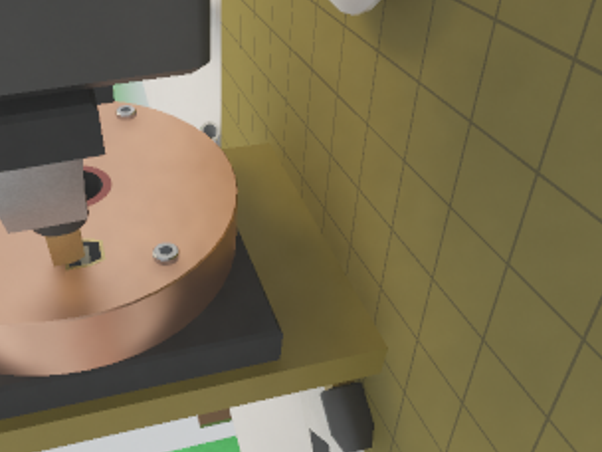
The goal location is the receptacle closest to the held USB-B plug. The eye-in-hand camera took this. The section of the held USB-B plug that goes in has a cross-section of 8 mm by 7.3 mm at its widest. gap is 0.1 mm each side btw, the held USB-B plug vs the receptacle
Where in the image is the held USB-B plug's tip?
x=68, y=251

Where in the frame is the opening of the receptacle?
x=84, y=252

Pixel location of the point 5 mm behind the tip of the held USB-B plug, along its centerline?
x=64, y=237

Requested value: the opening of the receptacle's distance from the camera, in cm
15.3 cm

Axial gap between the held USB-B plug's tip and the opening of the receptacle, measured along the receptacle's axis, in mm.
1.1 mm

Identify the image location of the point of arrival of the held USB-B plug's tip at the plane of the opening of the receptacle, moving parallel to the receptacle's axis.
x=68, y=254

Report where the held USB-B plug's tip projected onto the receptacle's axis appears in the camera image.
x=83, y=249

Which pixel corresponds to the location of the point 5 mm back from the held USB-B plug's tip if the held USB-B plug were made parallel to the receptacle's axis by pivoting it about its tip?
x=65, y=235

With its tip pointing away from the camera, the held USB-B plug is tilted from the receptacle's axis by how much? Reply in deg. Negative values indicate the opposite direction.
8

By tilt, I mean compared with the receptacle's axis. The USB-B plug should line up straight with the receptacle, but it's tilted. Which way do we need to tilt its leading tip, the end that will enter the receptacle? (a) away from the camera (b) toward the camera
b

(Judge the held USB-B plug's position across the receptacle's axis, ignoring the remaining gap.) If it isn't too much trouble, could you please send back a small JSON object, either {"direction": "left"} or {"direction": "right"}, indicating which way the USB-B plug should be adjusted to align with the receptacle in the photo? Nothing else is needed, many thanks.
{"direction": "right"}

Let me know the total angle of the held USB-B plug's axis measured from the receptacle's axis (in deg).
8°
